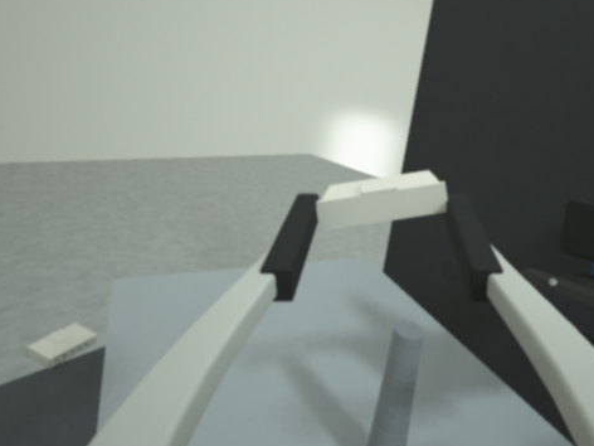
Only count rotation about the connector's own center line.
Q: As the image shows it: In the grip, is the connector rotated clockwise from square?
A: no
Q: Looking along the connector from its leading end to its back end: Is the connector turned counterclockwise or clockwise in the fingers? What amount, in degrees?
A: clockwise, 8.5 degrees
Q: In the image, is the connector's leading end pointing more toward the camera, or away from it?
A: away
